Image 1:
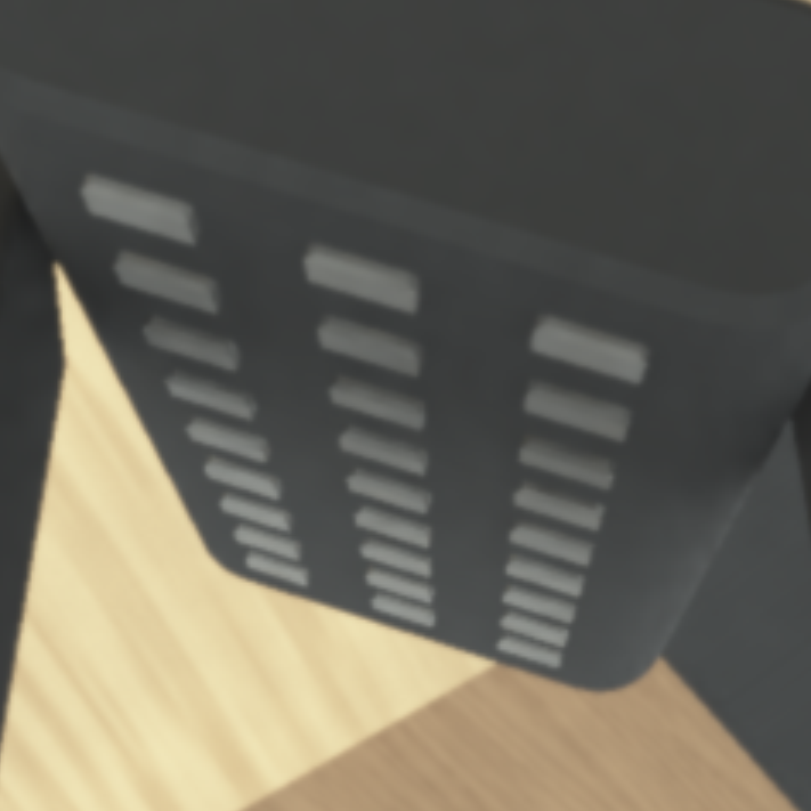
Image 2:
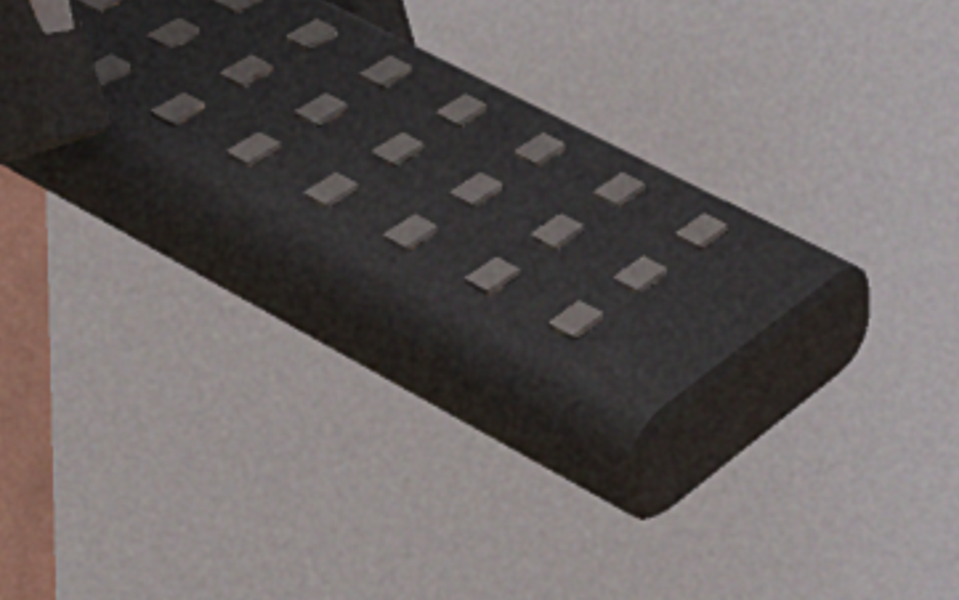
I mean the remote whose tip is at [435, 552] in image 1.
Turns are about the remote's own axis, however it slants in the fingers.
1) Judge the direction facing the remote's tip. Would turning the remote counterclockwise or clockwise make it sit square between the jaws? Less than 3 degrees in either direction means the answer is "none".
Clockwise

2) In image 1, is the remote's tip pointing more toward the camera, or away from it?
Away
